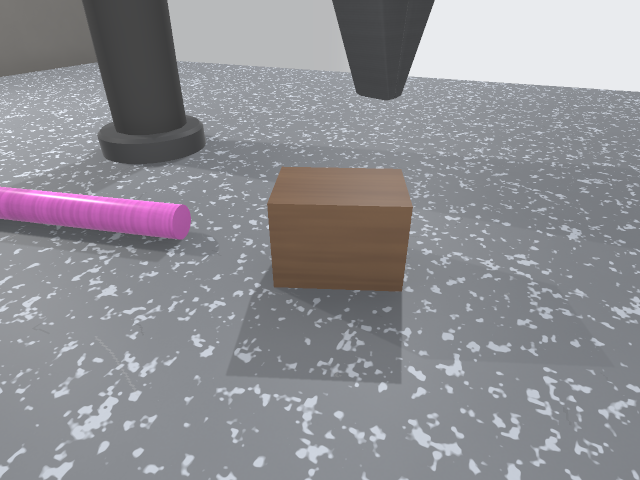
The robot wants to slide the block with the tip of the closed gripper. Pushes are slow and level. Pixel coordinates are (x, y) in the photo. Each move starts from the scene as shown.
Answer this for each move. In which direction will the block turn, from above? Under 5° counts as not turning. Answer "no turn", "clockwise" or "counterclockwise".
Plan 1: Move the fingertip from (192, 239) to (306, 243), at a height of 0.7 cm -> clockwise
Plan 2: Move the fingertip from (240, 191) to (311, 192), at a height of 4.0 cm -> no turn
